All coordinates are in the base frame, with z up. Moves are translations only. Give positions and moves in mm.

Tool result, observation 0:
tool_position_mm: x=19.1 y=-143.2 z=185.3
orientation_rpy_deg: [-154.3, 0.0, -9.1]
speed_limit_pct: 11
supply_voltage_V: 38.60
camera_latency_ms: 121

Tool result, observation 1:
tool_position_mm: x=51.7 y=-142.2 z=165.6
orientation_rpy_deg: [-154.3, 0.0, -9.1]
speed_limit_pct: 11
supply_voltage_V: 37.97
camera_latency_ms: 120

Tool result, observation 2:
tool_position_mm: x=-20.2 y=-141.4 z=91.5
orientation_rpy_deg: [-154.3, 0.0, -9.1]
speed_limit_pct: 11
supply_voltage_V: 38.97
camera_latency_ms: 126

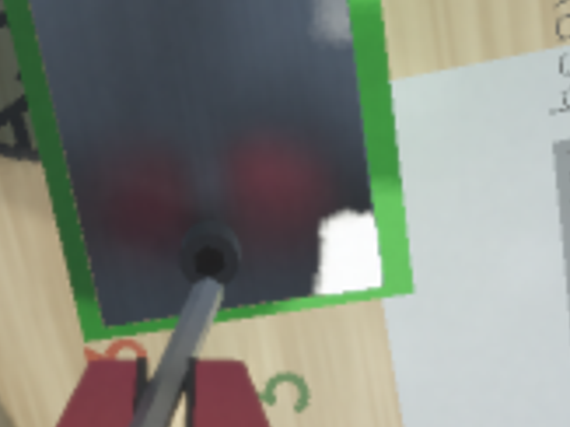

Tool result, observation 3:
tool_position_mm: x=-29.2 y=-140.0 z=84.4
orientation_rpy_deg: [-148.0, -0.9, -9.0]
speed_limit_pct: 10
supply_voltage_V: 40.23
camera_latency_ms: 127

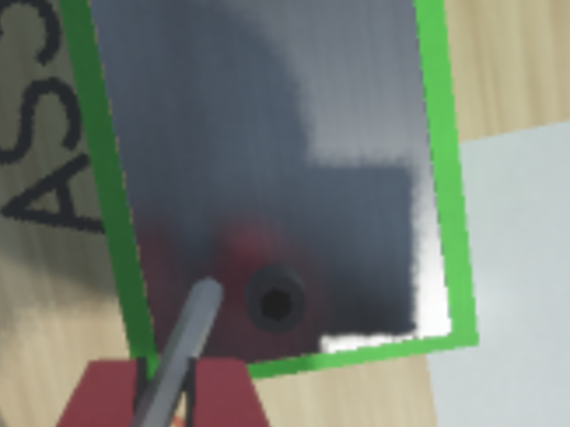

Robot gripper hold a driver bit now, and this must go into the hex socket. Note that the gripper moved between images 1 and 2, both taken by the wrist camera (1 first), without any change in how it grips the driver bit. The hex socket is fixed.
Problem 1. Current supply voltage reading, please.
40.23 V
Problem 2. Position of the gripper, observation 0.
x=19.1 y=-143.2 z=185.3
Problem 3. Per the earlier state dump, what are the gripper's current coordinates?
x=-29.2 y=-140.0 z=84.4
